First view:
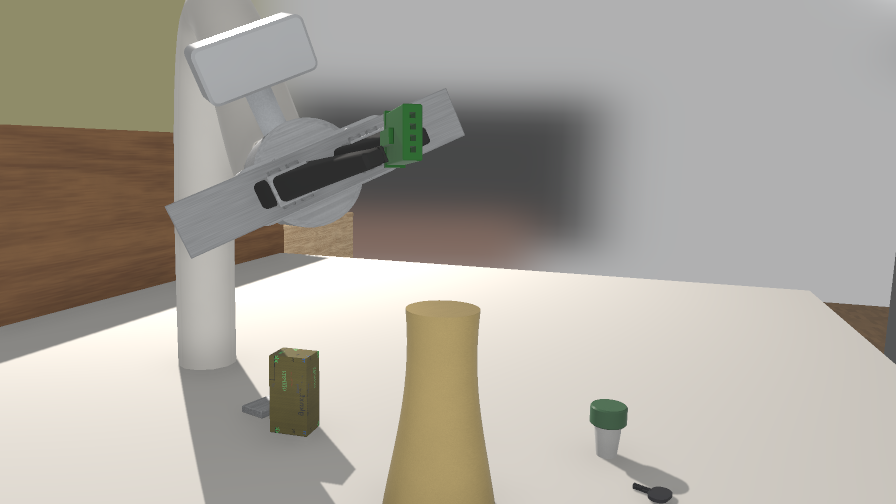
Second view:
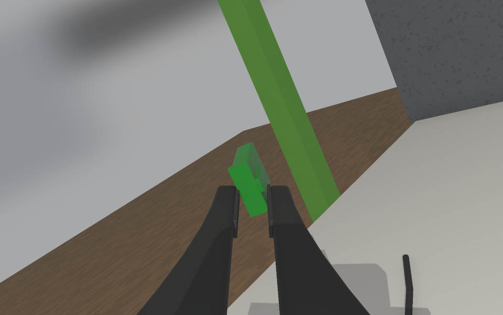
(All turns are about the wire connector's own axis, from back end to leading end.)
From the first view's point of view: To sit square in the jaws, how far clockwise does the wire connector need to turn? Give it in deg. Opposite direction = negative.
-24
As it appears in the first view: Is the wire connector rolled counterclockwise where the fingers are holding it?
no
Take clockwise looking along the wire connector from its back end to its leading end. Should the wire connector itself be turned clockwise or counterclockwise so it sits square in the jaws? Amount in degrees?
clockwise, 24°
